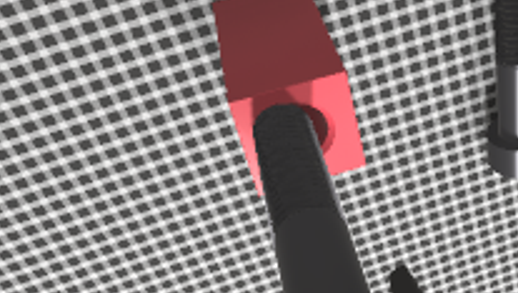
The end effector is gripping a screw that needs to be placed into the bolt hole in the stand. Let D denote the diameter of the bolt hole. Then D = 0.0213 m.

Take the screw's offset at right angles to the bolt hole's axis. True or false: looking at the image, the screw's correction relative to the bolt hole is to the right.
True
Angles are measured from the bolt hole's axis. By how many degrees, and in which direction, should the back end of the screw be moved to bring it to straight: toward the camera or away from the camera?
4°, away from the camera
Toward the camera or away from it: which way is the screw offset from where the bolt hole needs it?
Toward
